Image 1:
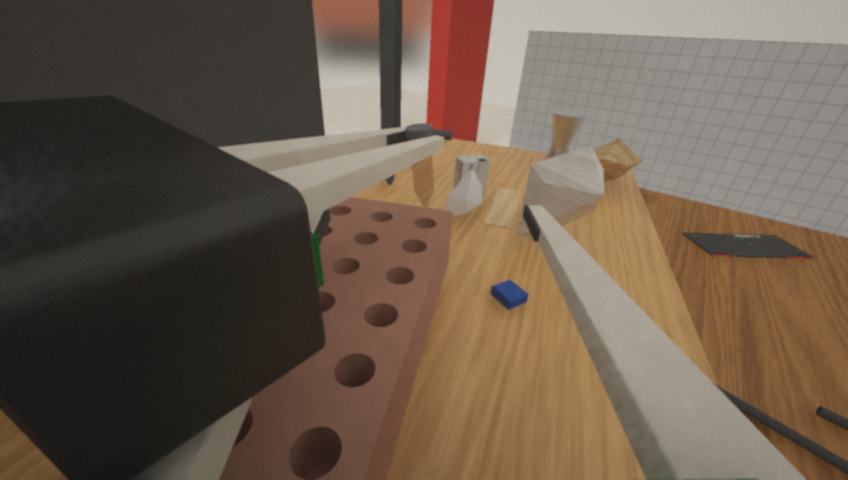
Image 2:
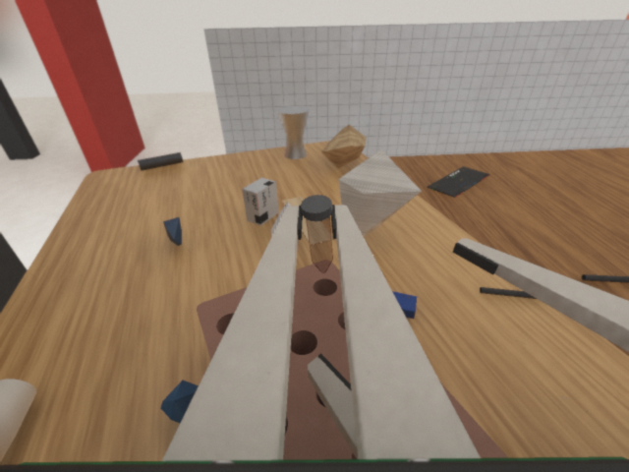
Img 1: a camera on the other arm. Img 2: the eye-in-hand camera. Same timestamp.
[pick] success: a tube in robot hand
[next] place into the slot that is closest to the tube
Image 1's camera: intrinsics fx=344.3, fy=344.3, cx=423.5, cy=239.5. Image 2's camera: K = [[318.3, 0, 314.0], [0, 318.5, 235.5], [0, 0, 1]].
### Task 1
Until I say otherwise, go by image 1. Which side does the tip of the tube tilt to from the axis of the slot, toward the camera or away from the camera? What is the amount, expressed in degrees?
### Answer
away, 2°
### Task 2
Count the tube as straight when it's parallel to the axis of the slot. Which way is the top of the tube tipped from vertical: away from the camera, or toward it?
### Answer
toward
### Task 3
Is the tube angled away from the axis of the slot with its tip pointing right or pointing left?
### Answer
right
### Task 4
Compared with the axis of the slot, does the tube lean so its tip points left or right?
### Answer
right
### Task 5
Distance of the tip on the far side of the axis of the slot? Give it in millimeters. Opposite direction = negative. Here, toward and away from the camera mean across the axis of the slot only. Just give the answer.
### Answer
1.2
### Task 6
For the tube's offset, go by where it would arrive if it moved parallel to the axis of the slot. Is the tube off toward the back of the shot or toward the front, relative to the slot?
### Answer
Toward the back
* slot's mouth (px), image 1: (424, 223)
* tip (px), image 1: (425, 205)
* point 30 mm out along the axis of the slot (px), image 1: (427, 178)
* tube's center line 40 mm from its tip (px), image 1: (420, 143)
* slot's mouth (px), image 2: (325, 287)
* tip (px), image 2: (323, 271)
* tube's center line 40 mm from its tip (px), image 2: (317, 218)
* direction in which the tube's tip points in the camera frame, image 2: [0.09, 0.75, 0.66]
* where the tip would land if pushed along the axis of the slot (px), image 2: (323, 286)
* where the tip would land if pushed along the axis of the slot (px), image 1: (424, 222)
